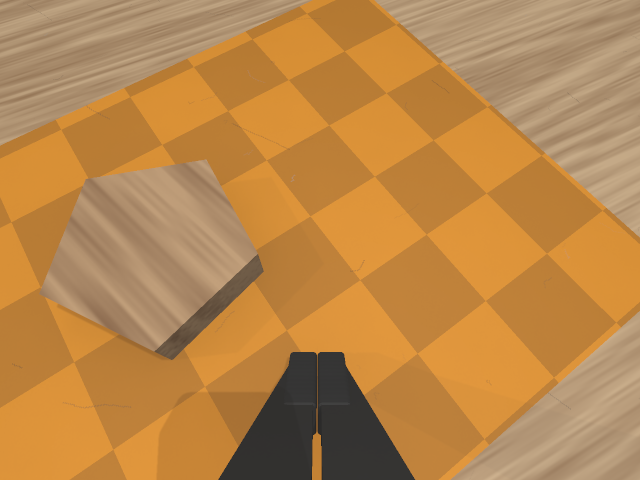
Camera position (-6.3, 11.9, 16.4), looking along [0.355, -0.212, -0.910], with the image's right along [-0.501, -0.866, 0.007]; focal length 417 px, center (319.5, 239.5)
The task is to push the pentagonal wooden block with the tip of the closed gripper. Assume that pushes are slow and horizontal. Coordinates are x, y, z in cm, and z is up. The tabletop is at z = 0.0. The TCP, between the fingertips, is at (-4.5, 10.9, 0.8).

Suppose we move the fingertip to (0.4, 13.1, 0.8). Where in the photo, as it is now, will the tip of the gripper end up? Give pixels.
(205, 283)

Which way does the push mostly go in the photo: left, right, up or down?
left

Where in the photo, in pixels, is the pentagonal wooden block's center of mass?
(158, 251)

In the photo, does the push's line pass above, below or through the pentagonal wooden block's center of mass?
Through it

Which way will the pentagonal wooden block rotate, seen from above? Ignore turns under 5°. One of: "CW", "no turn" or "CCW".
no turn
